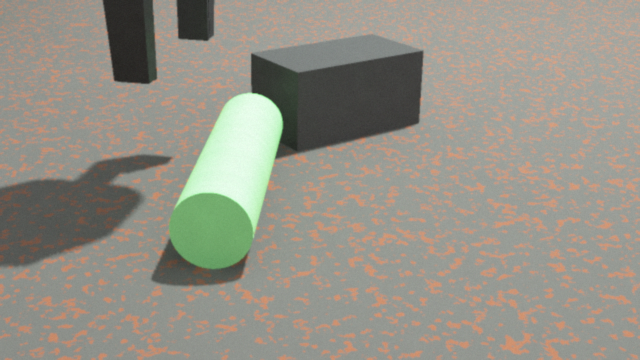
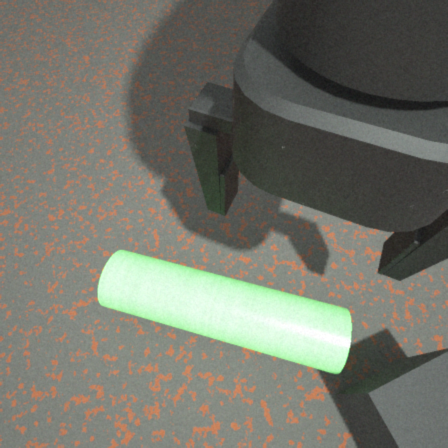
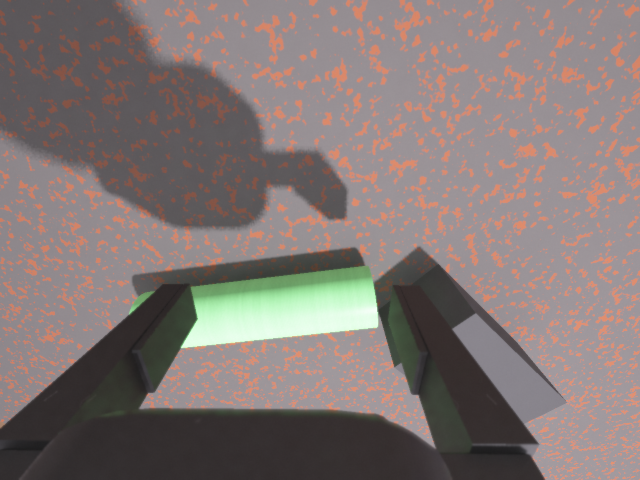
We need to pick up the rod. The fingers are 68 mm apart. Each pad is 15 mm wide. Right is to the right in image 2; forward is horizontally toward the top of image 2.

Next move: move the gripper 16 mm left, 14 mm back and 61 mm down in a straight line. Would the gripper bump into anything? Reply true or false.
true
